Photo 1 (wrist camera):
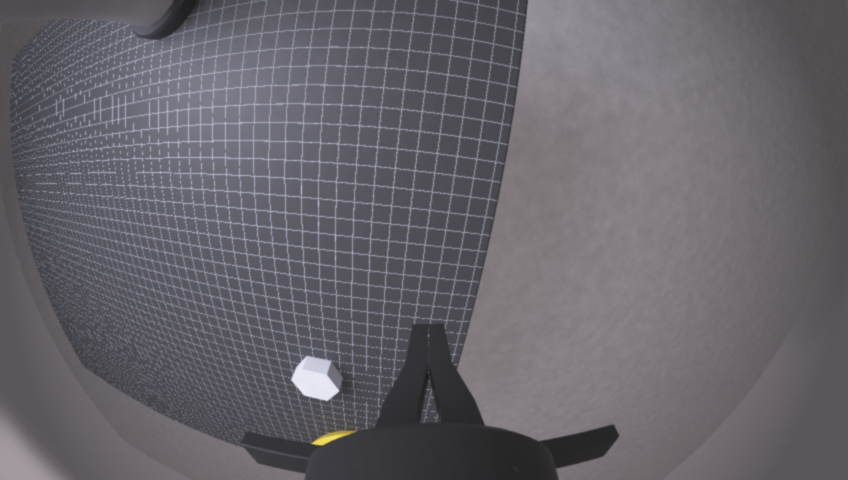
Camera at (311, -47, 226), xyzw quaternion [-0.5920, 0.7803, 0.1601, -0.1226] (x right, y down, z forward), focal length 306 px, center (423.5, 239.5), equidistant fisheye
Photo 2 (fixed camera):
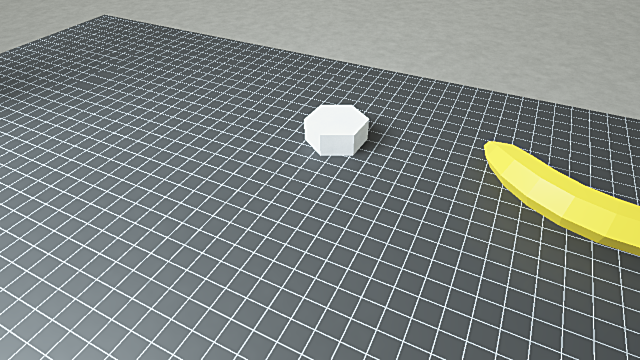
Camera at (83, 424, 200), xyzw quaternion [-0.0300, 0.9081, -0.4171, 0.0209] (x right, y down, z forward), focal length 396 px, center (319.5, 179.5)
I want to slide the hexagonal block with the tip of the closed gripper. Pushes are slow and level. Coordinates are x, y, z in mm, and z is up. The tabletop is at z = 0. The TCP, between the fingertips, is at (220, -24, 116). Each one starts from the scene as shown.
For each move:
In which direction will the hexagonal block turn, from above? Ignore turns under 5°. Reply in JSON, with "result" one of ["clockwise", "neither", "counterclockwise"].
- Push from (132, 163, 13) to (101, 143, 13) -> {"result": "neither"}
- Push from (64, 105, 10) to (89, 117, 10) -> {"result": "counterclockwise"}
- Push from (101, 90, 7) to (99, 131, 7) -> {"result": "counterclockwise"}
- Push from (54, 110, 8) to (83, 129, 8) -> {"result": "neither"}
